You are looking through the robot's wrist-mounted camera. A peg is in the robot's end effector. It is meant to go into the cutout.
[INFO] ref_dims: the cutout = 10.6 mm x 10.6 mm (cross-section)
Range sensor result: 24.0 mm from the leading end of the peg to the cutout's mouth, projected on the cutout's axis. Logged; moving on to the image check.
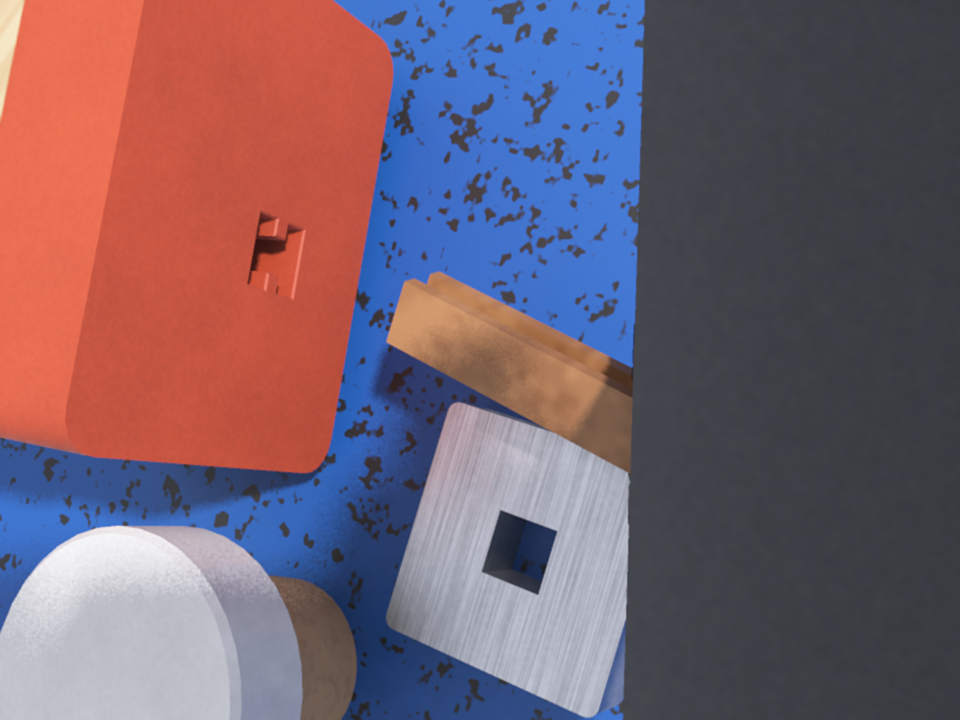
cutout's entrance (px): [277, 256]
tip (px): [413, 306]
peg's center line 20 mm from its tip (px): [533, 368]
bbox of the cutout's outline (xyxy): [249, 214, 303, 296]
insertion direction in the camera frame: [-0.88, -0.11, 0.46]
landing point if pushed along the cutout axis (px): [277, 292]
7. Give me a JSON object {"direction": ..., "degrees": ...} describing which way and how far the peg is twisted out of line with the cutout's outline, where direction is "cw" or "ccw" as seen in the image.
{"direction": "ccw", "degrees": 21}
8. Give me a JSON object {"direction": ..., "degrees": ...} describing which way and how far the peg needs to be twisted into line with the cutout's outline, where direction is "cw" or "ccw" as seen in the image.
{"direction": "cw", "degrees": 21}
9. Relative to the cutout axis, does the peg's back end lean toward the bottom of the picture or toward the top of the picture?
down
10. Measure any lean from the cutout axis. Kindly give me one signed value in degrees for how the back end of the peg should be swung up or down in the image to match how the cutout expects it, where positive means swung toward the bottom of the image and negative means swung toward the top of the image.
-20°
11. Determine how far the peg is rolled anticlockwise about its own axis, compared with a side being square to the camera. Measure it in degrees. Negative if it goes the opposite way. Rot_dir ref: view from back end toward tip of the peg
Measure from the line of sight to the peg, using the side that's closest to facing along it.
+23
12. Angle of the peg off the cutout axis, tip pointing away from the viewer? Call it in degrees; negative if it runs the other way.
-4
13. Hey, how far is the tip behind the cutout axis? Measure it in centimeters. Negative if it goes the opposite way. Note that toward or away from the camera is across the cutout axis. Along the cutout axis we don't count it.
+0.1
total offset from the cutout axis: 0.5 cm
